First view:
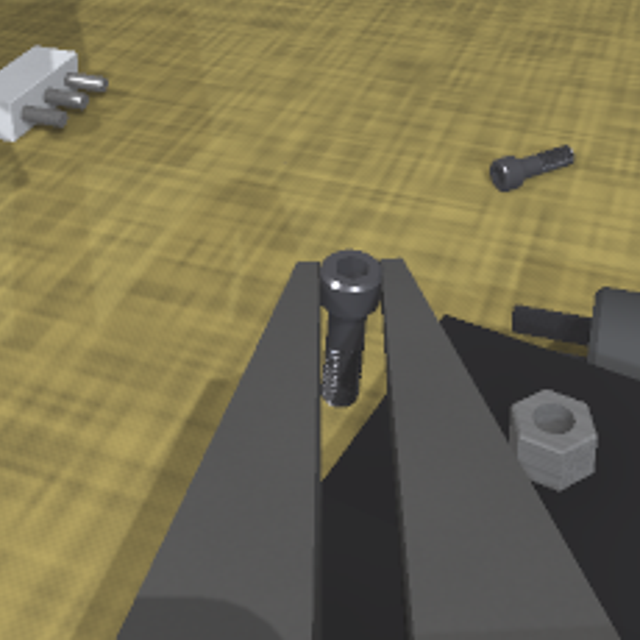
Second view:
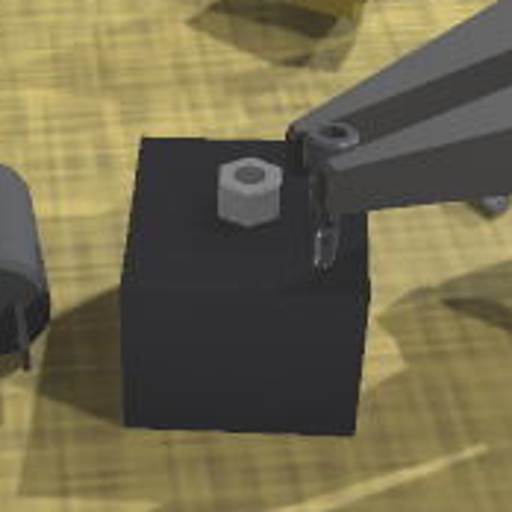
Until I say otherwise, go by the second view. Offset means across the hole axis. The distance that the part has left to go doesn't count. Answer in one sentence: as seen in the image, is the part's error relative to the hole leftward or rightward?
Its error is rightward.

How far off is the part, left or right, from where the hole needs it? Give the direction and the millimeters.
13.9 mm right

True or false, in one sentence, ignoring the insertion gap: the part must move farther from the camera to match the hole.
True, it must move farther from the camera.

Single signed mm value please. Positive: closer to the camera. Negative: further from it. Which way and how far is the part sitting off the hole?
30.0

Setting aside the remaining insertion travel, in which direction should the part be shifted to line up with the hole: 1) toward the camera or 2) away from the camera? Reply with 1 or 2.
2

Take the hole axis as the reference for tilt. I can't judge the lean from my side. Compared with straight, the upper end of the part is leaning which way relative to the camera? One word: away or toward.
away
